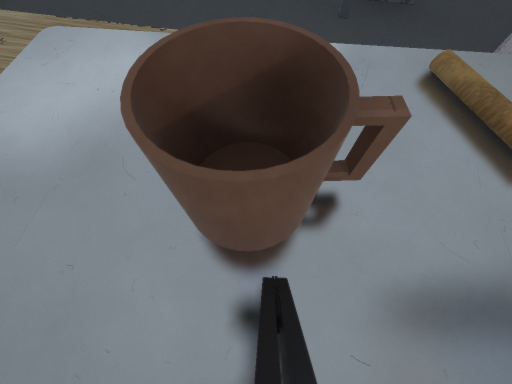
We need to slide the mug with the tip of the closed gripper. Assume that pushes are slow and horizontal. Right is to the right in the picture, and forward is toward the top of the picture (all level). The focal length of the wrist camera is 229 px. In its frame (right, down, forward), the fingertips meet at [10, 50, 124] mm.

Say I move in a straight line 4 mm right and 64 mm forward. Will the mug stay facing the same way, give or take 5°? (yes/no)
no

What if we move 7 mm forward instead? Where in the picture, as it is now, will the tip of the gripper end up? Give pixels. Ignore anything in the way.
[273, 270]
